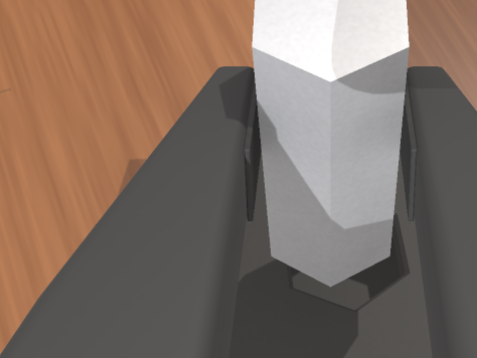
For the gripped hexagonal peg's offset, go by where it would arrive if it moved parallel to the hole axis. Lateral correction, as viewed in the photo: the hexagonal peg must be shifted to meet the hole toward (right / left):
Right
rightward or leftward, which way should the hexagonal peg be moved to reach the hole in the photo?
rightward
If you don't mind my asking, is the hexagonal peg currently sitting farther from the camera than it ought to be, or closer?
closer
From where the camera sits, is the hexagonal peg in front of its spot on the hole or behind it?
in front
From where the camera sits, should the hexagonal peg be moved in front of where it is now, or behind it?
behind
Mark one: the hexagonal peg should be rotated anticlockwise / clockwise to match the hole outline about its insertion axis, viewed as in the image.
anticlockwise
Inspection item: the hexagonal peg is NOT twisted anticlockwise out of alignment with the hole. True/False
True
